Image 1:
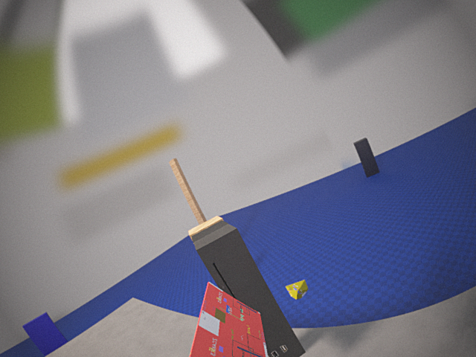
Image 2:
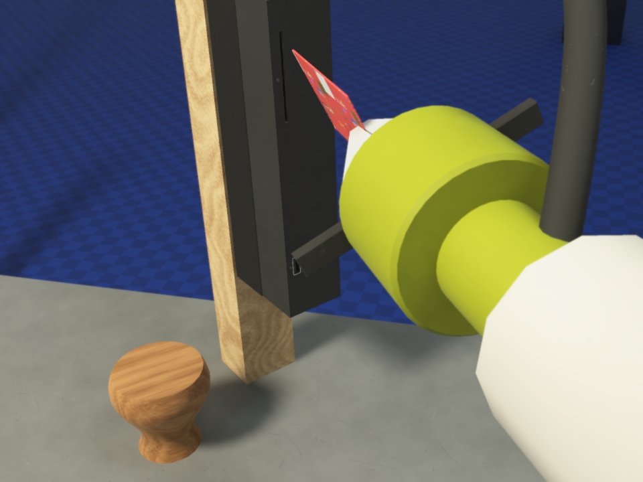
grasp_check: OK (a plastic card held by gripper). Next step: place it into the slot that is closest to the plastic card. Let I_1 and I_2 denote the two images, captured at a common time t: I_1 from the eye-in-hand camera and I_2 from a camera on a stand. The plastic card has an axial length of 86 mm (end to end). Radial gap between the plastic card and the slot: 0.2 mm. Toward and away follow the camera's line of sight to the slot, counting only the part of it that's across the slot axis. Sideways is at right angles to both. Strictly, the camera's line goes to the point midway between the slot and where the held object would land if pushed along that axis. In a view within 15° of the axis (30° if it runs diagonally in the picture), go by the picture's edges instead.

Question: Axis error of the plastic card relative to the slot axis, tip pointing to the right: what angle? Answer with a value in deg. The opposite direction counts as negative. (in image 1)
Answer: 17
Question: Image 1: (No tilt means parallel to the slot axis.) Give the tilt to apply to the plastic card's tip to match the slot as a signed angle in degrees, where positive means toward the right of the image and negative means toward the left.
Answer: -17°
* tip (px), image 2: [314, 89]
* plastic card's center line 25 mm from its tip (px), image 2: [329, 103]
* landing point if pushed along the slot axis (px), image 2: [283, 76]
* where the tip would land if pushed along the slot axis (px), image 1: [226, 284]
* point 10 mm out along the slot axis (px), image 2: [293, 82]
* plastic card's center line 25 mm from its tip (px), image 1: [235, 317]
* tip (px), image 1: [235, 299]
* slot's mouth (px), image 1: [226, 285]
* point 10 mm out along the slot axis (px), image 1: [229, 289]
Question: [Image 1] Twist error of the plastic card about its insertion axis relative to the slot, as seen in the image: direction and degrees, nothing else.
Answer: counterclockwise 25°
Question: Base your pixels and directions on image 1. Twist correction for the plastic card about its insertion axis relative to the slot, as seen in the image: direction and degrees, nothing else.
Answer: clockwise 25°
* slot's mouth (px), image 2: [283, 78]
